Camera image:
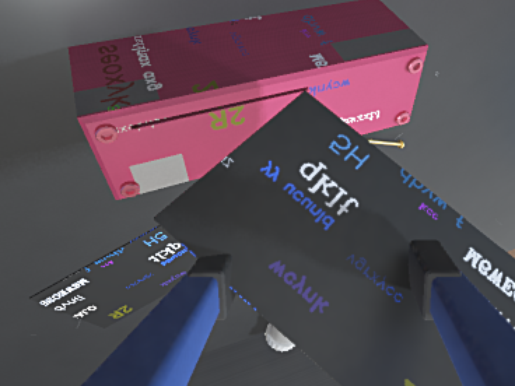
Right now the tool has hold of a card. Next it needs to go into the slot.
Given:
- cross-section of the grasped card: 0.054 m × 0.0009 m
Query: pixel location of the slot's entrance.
[225, 107]
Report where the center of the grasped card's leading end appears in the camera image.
[238, 146]
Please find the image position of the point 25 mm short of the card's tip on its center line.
[313, 210]
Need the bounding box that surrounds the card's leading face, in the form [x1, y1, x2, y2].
[157, 92, 301, 215]
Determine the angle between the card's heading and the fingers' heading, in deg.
75°
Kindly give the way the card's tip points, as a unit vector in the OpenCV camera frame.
[-0.76, -0.64, 0.11]
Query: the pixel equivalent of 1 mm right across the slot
3.3
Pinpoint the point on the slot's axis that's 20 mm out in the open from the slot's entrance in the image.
[245, 149]
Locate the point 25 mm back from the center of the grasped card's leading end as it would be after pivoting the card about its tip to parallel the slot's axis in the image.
[271, 220]
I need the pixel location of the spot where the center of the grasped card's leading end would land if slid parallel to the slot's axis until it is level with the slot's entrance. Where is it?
[210, 86]
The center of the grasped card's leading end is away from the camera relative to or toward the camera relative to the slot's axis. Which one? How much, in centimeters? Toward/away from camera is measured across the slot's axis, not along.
Toward, 0.9 cm
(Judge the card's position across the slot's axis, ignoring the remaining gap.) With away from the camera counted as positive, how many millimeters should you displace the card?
9 mm
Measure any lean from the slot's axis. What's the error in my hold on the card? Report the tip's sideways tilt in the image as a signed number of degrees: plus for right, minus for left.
-24°
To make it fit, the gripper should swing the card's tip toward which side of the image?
Right
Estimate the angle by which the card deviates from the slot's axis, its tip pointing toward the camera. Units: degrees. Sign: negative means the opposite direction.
26
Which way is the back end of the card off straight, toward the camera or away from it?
Away from the camera, by 26°.
